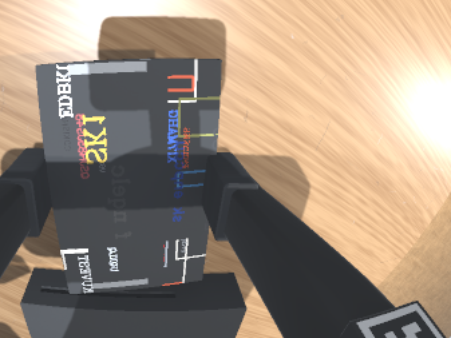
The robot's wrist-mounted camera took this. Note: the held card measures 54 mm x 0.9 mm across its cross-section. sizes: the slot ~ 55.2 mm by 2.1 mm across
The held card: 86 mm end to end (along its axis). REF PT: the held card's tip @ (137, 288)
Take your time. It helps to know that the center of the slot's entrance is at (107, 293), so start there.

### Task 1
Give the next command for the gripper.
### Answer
Tilt the held card's back end 3° right, pivoting on its tip. Roll it 8° clockwise, as seen from its back end. Move the held card 12.0 mm left and 0.5 mm farther from the camera. Then slide it straight in.
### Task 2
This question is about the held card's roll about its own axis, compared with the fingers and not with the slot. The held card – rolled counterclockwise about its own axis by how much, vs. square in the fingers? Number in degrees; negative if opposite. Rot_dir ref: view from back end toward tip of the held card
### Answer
+7
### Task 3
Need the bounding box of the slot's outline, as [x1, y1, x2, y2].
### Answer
[41, 287, 174, 296]
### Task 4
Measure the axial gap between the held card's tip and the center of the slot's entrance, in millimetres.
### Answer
3.8 mm
